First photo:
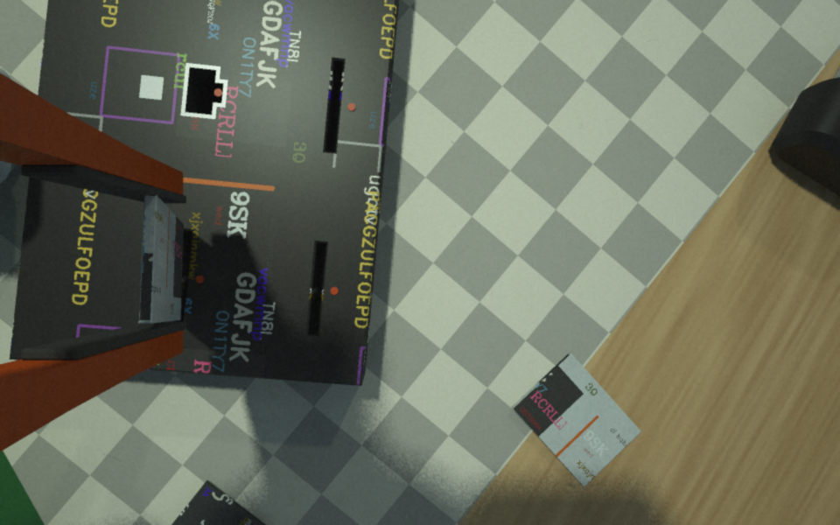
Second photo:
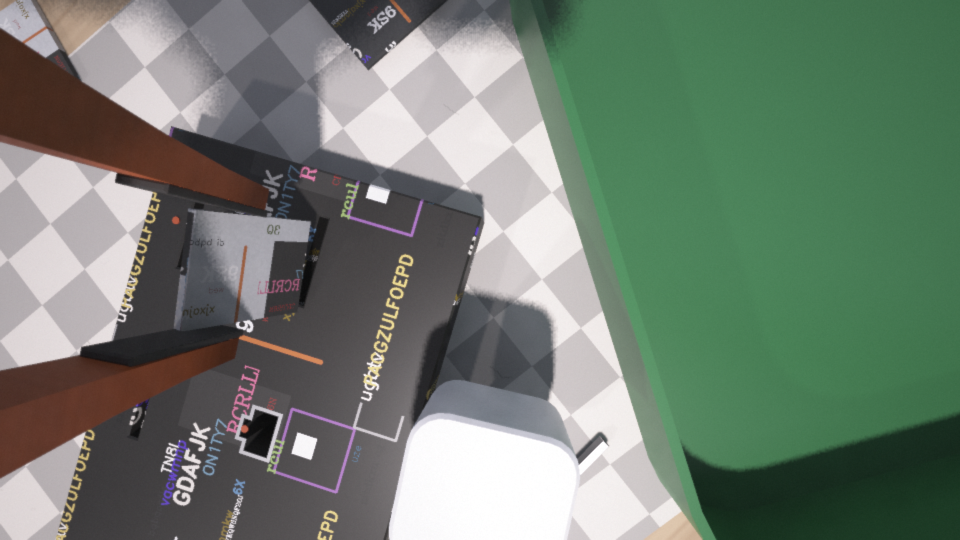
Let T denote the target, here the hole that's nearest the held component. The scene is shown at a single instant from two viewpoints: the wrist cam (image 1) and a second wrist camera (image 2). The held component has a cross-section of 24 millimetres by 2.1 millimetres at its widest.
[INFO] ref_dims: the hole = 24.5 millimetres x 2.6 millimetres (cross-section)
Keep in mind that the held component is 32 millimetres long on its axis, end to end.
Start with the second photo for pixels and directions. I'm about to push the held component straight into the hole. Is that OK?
No. Swing the held component's rear end 16° toward the camera, pivoting on its leading end. Roll it 5° clockwise, as seen from its rear end. Move the held component 1.5 mm up in the image and 0.8 mm toward the camera. Then push it straight in.
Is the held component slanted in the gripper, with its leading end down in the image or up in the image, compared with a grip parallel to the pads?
Up
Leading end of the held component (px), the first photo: [177, 271]
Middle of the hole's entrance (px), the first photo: [182, 277]
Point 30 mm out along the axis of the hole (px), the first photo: [111, 280]
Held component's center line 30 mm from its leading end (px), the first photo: [150, 259]
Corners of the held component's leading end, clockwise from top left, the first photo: [174, 224], [183, 224], [180, 319], [171, 320]
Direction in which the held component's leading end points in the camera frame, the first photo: [-0.32, 0.10, 0.94]
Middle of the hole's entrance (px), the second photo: [310, 261]
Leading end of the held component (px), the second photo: [301, 266]
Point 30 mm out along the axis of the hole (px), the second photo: [245, 259]
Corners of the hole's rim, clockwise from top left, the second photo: [318, 216], [328, 218], [302, 306], [293, 303]
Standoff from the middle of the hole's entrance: 3.8 mm
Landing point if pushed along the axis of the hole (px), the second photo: [307, 266]
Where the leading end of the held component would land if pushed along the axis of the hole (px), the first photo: [184, 271]
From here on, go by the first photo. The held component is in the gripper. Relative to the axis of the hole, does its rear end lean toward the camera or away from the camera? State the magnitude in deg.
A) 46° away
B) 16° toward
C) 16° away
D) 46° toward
B
